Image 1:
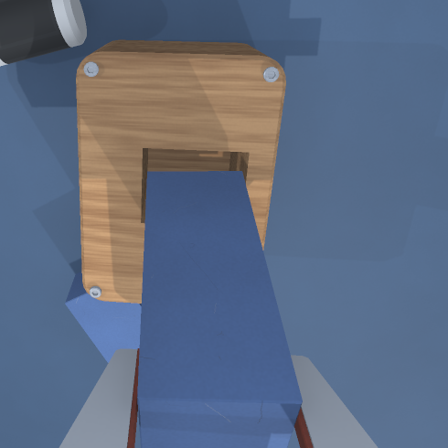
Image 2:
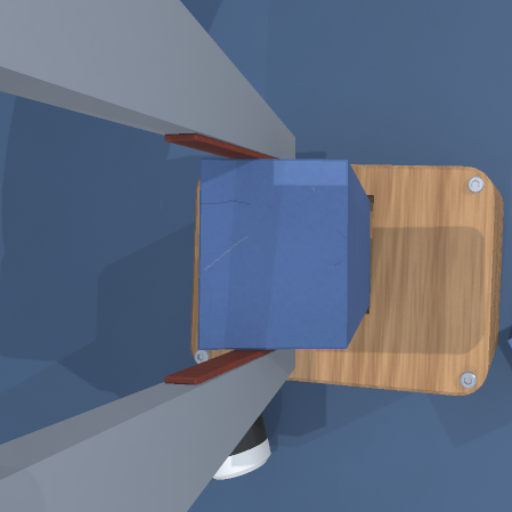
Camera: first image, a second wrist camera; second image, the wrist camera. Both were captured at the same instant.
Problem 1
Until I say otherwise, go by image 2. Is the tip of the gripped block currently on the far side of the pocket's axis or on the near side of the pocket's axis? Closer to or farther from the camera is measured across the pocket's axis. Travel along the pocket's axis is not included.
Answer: Near side
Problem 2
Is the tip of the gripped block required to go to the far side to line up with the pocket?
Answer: Yes
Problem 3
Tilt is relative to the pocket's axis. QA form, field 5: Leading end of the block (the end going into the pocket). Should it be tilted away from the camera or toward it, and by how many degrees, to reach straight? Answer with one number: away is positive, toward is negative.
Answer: -14°
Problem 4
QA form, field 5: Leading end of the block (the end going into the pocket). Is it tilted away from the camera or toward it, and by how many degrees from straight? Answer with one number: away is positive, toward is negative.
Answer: 14°
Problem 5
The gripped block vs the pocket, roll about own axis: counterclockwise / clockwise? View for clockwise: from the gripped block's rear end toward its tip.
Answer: Counterclockwise
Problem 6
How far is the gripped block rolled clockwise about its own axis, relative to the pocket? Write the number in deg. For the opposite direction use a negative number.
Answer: -2
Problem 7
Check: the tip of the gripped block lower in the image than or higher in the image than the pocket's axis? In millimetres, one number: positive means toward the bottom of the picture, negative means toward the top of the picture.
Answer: 0.2
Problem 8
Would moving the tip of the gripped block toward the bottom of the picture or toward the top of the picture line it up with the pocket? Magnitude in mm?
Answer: 0.2 mm up
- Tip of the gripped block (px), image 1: [193, 199]
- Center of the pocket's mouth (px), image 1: [192, 189]
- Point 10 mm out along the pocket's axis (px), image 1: [194, 200]
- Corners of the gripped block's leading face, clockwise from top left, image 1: [147, 170], [242, 170], [235, 225], [148, 225]
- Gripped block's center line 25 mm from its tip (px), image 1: [198, 250]
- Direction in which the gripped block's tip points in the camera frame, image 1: [0.04, -0.57, 0.82]
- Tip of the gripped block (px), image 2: [330, 253]
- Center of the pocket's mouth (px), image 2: [326, 252]
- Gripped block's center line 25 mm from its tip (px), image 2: [318, 253]
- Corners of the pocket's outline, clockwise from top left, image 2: [285, 192], [374, 195], [369, 314], [280, 308]
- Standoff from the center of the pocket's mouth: 3.3 mm
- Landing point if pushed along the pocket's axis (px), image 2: [333, 252]
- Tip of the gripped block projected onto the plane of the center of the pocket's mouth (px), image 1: [192, 195]
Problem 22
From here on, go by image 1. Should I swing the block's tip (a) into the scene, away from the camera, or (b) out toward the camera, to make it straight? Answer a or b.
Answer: a
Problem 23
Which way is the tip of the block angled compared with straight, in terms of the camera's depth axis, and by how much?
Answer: Toward the camera, 14°
